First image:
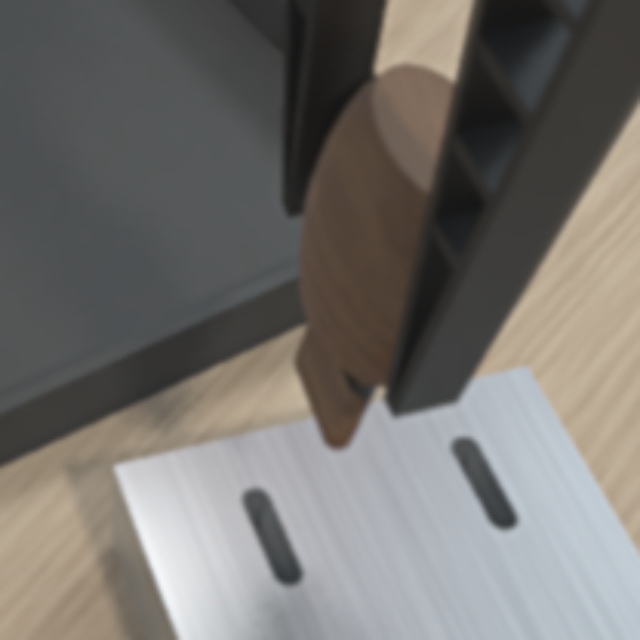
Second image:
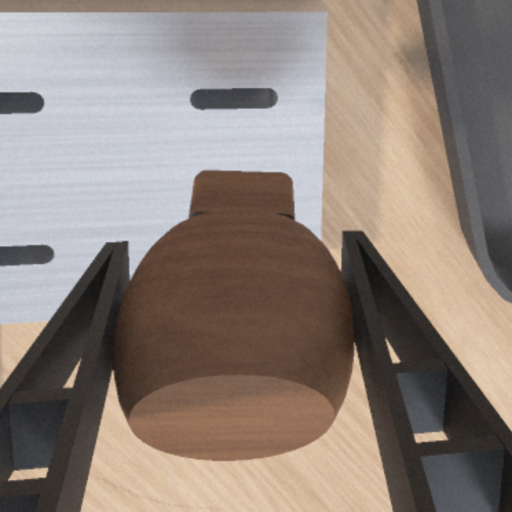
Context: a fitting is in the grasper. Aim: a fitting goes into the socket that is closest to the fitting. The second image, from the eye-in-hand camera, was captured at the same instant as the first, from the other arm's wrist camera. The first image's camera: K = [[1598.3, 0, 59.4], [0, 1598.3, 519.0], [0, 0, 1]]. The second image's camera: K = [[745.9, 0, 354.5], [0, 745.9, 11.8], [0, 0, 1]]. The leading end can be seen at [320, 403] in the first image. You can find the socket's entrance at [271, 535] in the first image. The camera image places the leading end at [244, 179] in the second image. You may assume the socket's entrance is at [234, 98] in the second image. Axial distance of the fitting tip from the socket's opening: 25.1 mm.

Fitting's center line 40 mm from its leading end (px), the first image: [430, 159]
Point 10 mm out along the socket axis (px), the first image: [279, 493]
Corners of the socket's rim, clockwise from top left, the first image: [236, 492], [265, 485], [308, 581], [278, 588]
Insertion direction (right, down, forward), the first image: [0.02, 0.57, 0.82]
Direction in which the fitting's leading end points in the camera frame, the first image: [-0.15, 0.57, 0.81]
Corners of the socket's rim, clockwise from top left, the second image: [190, 89], [277, 87], [277, 108], [190, 110]
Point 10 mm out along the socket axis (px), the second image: [234, 118]
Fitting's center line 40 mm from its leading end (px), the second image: [234, 393]
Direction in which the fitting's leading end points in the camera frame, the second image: [-0.11, -0.39, 0.91]
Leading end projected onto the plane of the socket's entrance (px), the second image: [242, 120]
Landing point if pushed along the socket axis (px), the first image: [298, 518]
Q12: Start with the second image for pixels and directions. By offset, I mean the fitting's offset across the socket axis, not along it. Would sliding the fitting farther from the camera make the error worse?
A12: Yes
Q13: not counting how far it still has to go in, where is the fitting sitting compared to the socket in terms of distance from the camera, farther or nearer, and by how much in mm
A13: farther, 4.5 mm
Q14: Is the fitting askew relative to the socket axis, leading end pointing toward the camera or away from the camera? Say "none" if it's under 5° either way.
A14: Toward
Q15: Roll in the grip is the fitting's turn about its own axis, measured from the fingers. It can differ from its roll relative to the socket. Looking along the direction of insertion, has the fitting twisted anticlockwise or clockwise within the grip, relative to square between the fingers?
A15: clockwise
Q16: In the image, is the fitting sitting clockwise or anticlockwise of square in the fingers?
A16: clockwise
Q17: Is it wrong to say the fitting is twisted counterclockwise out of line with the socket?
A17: Yes
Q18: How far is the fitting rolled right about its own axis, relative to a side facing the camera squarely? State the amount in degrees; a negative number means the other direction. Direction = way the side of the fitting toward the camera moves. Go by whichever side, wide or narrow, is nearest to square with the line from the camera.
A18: +1
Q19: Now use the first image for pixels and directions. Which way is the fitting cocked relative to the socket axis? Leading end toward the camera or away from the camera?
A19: Toward
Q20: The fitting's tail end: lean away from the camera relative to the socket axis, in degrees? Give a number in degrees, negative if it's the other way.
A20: +3
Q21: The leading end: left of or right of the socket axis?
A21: Right
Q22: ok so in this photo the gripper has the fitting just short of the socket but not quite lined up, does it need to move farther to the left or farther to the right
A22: farther to the left
